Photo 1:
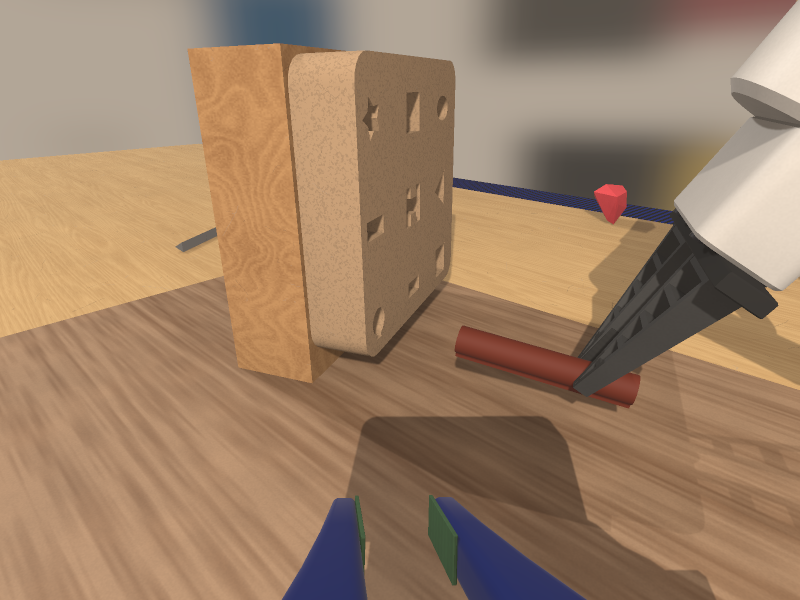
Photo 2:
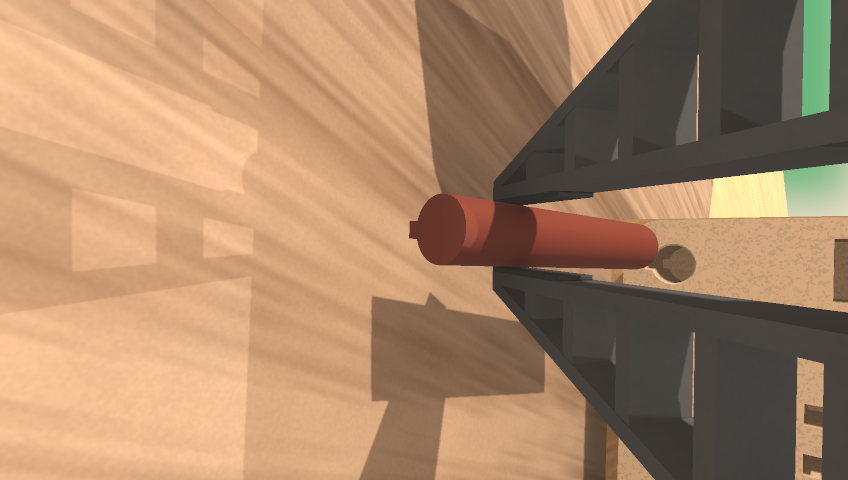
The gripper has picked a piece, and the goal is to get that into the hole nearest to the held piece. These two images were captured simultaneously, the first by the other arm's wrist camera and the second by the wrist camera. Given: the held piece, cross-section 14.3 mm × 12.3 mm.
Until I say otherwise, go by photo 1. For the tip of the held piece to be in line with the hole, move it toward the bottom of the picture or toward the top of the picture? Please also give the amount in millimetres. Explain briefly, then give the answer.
Tip at (459, 338), hole at (378, 321)
Gap along the axis ≈ 40.4 mm
Pushed straight in, it lands at (375, 325)
Its miss has a component of 4.4 px toward the bottom of the picture
Scale that way ≈ 2.13 px/mm
Offset = 4.4 / 2.13 = 2.1 mm
So: 2.1 mm up
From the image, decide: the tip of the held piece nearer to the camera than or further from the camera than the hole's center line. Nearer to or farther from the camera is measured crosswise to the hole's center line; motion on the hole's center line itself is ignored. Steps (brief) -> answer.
Photo 1: tip at (459, 338), hole at (378, 321)
Photo 2: tip at (635, 246), hole at (673, 264)
Let g be the gap along the axis, d the offset away from photo 1's camera, and s the offset downward in photo 1
s ≈ 2.1 mm
In photo 1 it looks 36.0 mm out along the axis: 0.93 g + 0.37 d = 36.0
In photo 2 it looks -4.5 mm across the axis (down is positive): 0.88 d - 0.48 s = -4.5
Solving: g = 40.3 mm, d = -4.0 mm
So: nearer
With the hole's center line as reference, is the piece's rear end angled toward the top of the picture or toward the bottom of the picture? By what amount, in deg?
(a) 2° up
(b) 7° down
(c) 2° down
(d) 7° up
b
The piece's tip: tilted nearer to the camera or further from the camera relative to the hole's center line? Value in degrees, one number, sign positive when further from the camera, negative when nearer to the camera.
-3
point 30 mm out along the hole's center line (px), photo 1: (439, 330)
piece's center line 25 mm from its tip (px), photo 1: (515, 355)
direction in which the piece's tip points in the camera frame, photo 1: [-0.92, -0.26, 0.30]
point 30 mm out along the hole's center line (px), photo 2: (646, 263)
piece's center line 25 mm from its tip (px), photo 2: (586, 242)
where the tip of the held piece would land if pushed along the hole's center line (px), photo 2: (673, 250)
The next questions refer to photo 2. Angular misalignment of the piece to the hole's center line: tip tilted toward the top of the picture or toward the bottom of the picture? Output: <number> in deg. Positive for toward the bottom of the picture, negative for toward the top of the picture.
1
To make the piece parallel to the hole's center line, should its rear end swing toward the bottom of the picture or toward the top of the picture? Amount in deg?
1° down
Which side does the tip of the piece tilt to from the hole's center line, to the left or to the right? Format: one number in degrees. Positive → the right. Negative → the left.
8
